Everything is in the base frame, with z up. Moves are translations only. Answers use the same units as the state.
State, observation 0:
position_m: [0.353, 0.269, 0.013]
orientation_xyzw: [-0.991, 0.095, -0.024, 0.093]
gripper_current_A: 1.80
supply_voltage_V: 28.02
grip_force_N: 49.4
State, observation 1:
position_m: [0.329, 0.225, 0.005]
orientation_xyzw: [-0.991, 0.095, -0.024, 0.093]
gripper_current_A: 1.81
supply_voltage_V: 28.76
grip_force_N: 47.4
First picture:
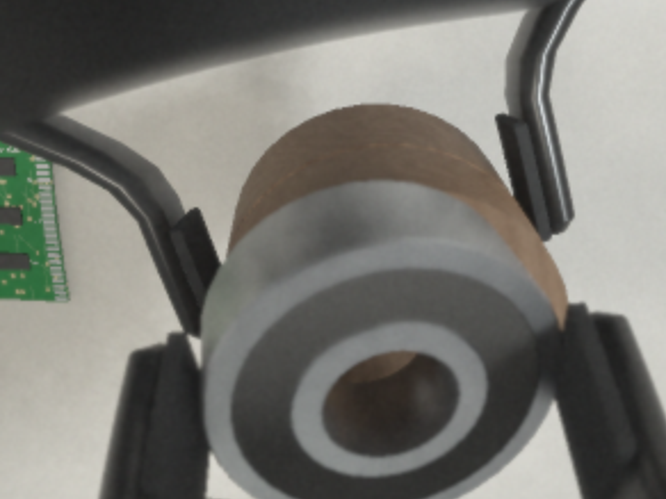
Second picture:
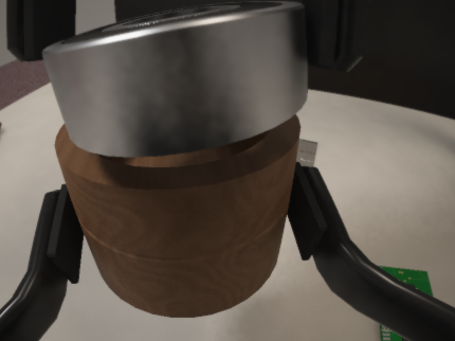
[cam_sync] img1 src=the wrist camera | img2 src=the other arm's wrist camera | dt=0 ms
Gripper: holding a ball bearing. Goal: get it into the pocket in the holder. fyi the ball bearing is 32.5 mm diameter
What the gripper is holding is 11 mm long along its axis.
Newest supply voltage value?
28.76 V

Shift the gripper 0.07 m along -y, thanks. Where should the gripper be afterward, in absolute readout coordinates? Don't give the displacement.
[0.329, 0.155, 0.005]
